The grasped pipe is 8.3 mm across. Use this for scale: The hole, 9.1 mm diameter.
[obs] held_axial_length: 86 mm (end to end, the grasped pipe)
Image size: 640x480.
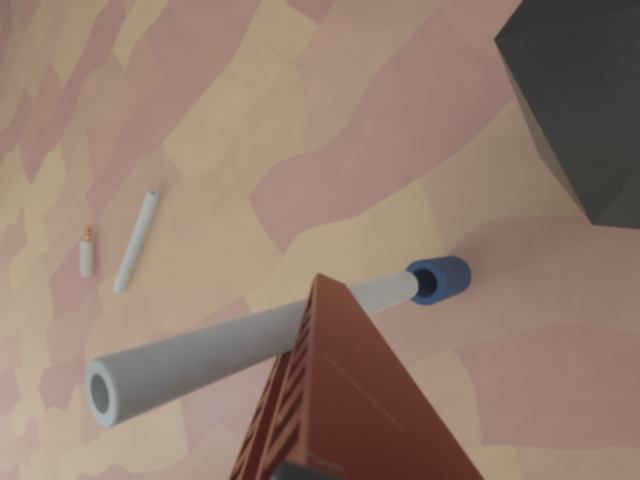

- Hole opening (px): (422, 282)
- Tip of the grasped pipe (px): (404, 284)
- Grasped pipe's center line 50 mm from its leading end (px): (296, 323)
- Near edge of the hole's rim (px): (436, 279)
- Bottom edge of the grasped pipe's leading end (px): (409, 298)
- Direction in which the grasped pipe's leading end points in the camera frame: [0.60, -0.06, 0.80]
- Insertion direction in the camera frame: [0.61, -0.02, 0.79]
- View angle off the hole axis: 24 degrees
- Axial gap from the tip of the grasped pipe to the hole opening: 10 mm
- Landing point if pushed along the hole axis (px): (418, 281)
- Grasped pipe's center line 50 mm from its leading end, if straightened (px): (293, 313)
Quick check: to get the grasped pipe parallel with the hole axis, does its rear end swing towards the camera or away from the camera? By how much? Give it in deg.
0 degrees
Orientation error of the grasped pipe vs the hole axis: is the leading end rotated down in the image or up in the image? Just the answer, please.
Up
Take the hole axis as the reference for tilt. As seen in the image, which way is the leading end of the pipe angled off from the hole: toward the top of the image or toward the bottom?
top
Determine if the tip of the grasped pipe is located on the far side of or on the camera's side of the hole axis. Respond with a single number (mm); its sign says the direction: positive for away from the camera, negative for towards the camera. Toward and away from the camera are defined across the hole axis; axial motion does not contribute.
1
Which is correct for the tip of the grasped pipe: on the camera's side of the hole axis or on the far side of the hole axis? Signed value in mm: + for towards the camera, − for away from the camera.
-1
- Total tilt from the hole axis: 2 degrees
